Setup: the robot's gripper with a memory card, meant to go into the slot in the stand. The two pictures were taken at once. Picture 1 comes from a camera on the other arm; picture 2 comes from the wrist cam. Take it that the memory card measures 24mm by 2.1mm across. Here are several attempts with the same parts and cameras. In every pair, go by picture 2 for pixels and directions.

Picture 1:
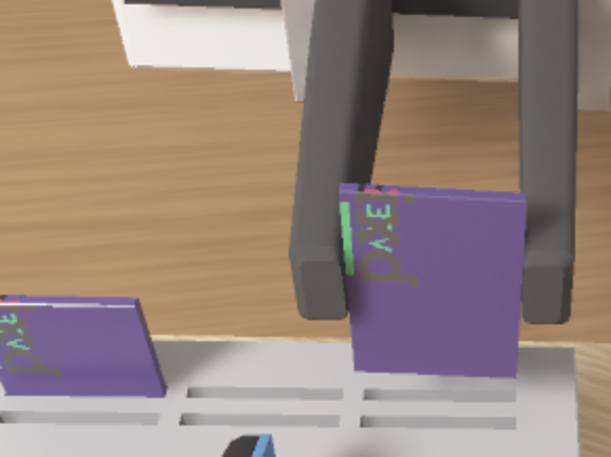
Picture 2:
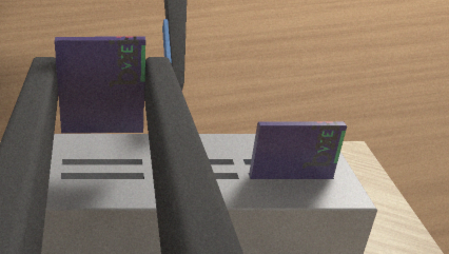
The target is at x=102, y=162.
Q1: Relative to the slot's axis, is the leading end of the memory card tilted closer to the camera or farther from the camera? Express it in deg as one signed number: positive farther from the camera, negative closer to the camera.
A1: 2
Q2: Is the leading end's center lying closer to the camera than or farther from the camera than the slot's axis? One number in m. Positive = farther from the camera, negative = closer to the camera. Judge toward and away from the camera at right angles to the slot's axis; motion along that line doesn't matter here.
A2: 0.0002
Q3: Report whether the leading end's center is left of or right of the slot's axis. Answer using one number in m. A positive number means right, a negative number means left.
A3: 0.0000
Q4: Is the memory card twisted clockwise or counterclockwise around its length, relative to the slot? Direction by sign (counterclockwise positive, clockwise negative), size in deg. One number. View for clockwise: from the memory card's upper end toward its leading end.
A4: -1
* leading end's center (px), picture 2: x=102, y=131

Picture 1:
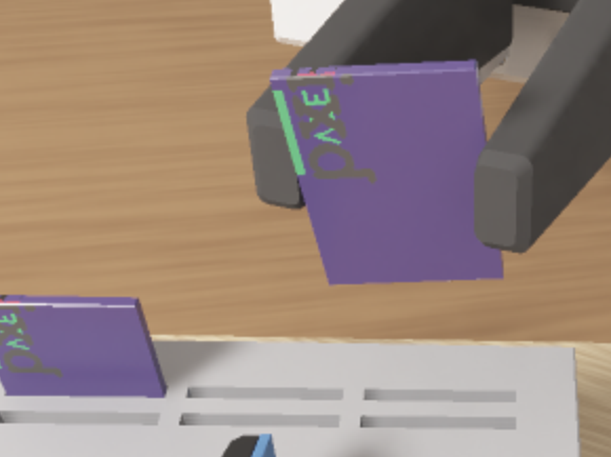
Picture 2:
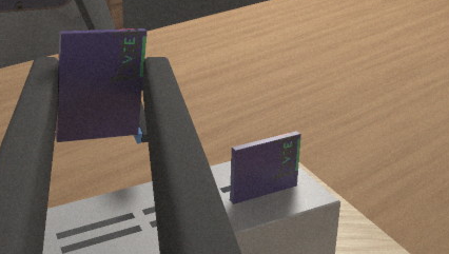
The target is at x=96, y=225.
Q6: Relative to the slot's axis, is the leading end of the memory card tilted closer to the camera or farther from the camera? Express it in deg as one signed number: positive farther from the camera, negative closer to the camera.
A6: -2
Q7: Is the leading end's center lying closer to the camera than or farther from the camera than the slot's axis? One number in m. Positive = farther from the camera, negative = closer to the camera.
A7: 0.0006
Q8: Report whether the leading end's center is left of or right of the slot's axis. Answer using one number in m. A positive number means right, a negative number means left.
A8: 0.0020
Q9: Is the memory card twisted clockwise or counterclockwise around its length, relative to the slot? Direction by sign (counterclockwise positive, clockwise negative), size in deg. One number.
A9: -2
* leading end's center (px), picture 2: x=97, y=137
